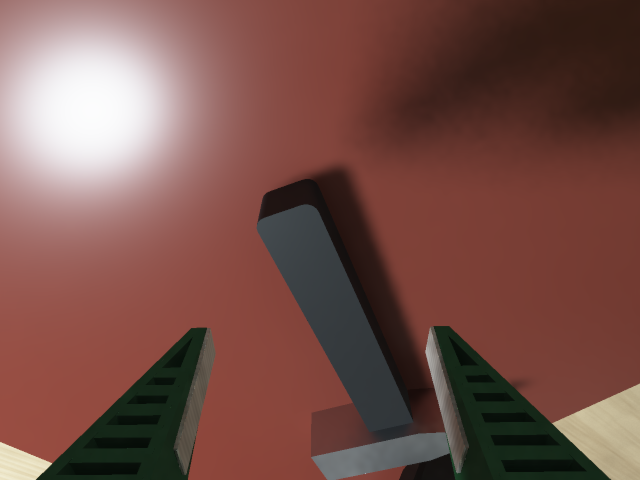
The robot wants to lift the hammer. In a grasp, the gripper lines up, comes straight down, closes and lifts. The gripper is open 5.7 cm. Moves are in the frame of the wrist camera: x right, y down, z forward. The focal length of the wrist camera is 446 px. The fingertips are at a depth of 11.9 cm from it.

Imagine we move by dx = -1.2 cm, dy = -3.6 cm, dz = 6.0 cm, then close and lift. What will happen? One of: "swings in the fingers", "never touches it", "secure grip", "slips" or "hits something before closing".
swings in the fingers
